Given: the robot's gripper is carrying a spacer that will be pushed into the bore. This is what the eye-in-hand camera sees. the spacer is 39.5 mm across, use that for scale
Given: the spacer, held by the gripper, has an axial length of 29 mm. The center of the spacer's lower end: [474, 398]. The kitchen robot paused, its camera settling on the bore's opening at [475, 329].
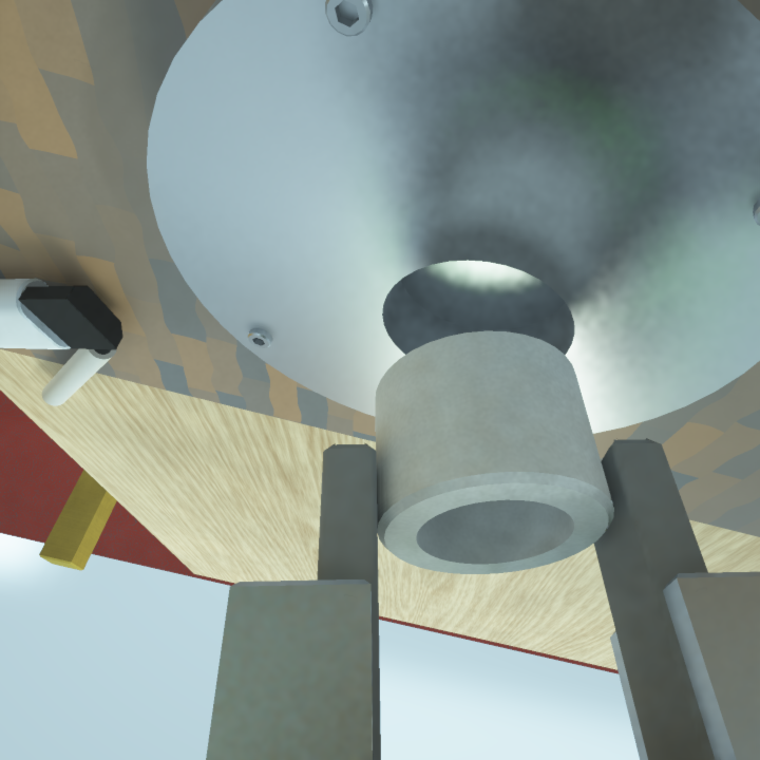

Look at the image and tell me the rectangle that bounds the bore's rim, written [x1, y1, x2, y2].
[382, 261, 574, 382]
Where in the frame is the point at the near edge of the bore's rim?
[484, 261]
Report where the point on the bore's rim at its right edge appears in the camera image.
[572, 342]
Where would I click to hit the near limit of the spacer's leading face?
[483, 331]
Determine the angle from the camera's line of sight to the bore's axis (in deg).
52 degrees
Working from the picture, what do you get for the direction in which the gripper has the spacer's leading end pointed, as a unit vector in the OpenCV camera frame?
[-0.02, -0.79, 0.62]
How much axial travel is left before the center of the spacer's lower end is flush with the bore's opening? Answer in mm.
15.2 mm
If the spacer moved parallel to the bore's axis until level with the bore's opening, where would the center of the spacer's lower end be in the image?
[483, 338]
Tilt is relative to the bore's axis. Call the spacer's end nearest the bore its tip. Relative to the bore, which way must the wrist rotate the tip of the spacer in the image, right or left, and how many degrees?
Right, 13 degrees
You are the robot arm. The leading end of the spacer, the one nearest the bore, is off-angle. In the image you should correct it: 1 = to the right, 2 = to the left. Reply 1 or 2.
1
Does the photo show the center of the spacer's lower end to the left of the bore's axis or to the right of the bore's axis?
Right
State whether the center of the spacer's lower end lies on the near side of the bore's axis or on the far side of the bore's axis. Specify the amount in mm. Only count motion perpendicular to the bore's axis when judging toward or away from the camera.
Far side, 2.6 mm
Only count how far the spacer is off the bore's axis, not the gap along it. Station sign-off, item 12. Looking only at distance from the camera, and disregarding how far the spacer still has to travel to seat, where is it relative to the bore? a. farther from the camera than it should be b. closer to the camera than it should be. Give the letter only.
a
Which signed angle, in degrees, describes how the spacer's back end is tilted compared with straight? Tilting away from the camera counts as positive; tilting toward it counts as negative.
-5°
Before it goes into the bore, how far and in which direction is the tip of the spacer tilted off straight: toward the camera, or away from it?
5° away from the camera
